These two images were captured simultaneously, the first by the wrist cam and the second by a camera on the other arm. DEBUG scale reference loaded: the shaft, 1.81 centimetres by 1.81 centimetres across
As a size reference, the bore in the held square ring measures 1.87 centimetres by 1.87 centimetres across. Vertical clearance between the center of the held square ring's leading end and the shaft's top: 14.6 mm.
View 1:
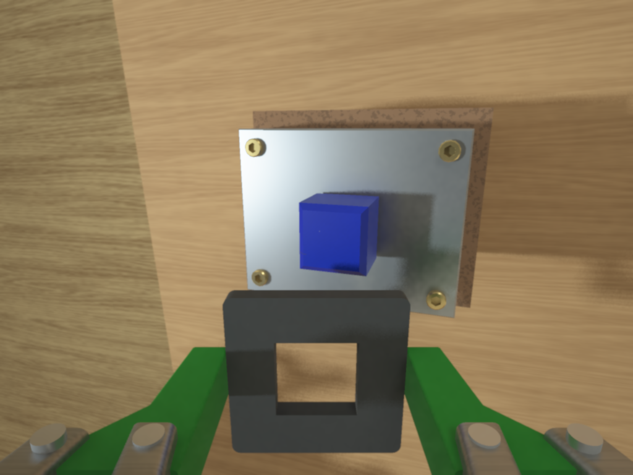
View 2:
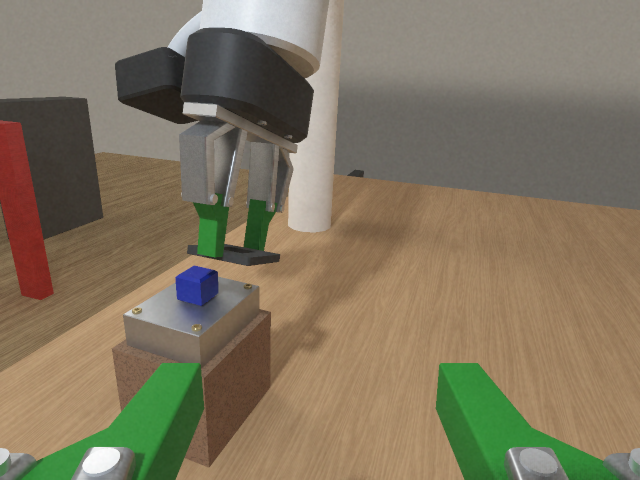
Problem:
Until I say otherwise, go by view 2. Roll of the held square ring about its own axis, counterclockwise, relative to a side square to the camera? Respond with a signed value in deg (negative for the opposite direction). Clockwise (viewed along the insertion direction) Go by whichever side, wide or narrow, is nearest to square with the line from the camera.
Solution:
-30
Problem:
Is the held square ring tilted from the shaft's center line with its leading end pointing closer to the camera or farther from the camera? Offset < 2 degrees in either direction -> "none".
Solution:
closer
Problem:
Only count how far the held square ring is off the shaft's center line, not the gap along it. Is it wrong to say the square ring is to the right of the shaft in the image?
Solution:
No
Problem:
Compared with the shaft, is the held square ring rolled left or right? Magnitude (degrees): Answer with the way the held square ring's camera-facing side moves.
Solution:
0 degrees
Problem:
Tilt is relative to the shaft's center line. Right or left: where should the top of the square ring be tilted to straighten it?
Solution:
left
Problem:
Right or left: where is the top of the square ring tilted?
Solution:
right
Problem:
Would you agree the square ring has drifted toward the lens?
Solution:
Yes
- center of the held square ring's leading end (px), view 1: (316, 368)
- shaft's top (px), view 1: (330, 241)
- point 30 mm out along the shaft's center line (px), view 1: (285, 285)
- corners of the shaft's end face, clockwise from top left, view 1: (302, 210), (360, 214), (359, 272), (303, 265)
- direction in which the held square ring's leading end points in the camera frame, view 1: [0.00, -0.26, 0.96]
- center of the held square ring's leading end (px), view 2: (235, 257)
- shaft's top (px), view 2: (196, 272)
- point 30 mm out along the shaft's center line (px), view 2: (193, 226)
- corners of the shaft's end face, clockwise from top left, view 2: (178, 274), (194, 265), (214, 269), (199, 279)
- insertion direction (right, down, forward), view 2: [-0.05, 0.93, 0.36]
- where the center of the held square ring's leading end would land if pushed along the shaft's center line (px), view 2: (235, 280)
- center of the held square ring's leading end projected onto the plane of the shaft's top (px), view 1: (333, 337)
